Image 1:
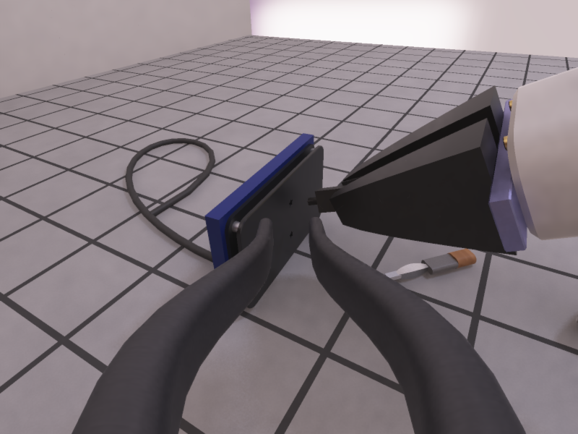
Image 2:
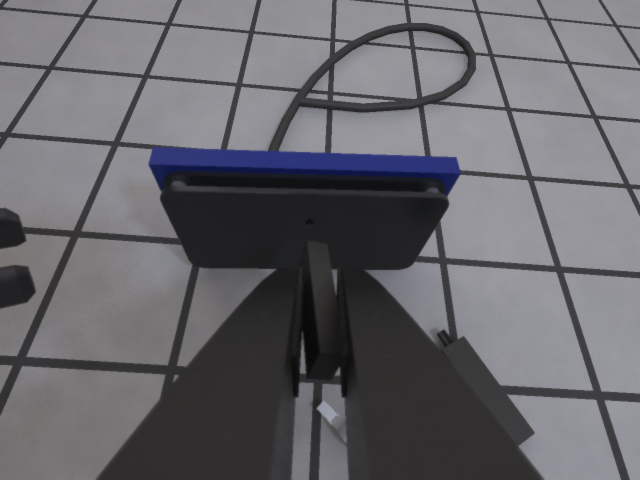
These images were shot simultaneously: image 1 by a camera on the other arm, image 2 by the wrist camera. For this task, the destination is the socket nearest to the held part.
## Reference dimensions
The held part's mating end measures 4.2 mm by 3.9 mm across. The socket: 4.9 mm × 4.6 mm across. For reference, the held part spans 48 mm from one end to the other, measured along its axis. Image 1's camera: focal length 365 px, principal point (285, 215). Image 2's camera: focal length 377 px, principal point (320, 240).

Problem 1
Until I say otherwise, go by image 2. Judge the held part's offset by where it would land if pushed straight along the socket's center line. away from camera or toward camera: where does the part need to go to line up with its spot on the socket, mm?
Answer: away from camera, 3.7 mm

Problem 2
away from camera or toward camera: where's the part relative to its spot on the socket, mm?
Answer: toward camera, 3.7 mm

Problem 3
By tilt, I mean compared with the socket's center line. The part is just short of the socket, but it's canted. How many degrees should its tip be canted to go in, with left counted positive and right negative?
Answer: -4°

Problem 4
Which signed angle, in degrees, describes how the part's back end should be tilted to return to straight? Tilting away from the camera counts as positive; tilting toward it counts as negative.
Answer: +19°

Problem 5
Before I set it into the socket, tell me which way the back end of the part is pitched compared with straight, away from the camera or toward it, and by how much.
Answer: Toward the camera by 19°

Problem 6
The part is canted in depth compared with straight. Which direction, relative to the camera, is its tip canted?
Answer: Away from the camera
